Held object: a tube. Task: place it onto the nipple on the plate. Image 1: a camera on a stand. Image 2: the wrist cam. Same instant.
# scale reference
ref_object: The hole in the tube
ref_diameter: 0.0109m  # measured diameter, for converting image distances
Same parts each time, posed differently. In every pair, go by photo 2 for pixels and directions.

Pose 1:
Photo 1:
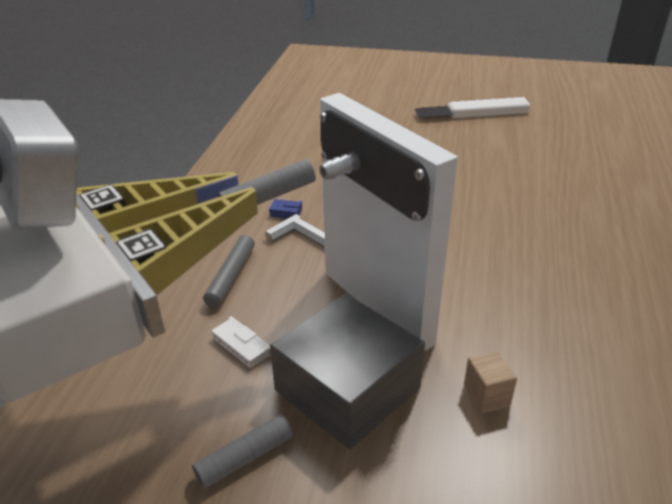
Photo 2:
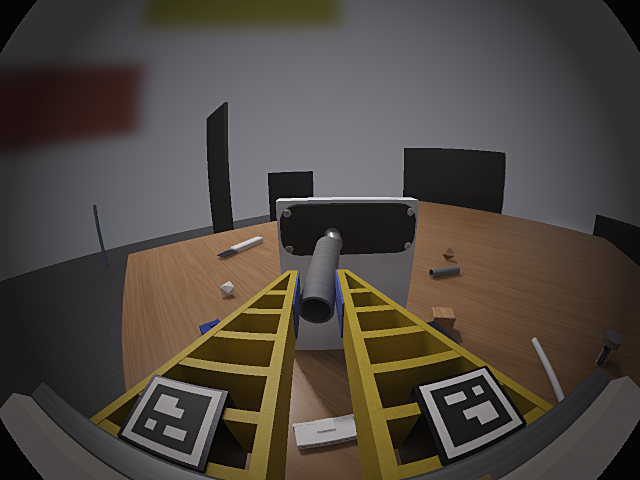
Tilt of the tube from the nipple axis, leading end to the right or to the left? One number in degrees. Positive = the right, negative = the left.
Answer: 9
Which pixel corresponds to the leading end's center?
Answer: (328, 247)
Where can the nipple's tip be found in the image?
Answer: (334, 246)
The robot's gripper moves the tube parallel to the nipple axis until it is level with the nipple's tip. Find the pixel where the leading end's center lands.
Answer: (327, 243)

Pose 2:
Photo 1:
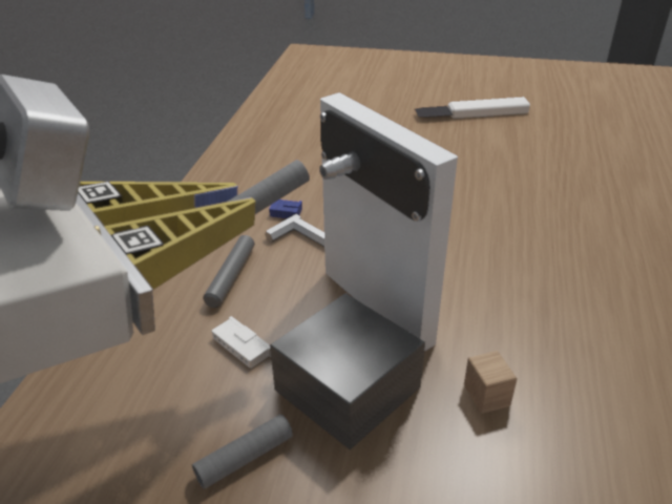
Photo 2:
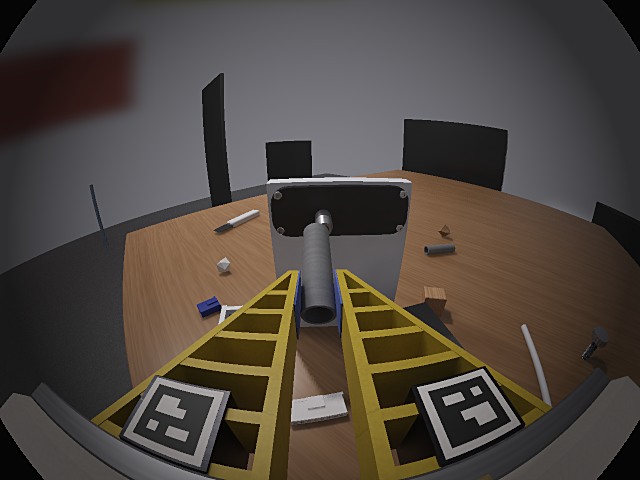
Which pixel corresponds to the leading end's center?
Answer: (316, 232)
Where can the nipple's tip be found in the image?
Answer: (324, 229)
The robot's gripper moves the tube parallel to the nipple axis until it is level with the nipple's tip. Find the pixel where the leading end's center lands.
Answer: (315, 225)

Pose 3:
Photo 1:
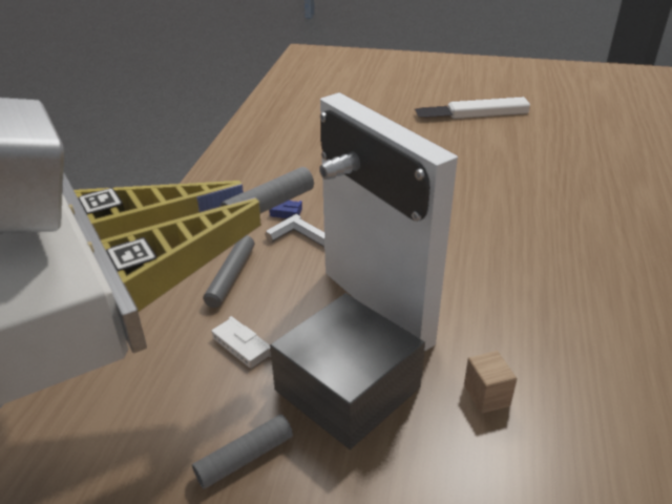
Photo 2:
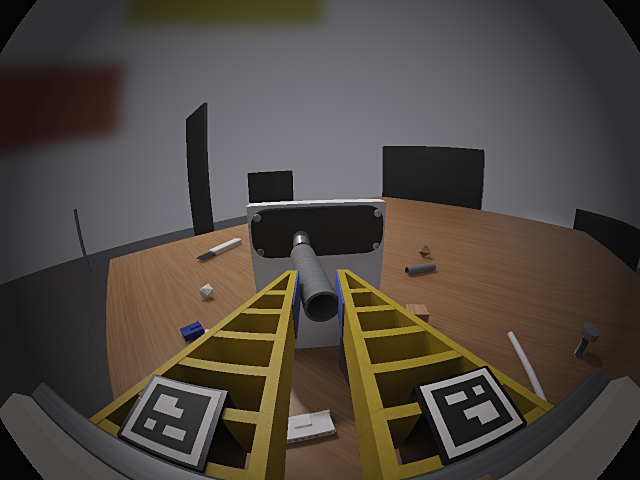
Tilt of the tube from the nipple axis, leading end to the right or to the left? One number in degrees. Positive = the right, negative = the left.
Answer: -6
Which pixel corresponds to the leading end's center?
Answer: (302, 255)
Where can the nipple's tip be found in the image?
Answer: (301, 248)
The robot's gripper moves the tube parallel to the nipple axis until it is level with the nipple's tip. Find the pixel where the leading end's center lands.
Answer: (301, 248)
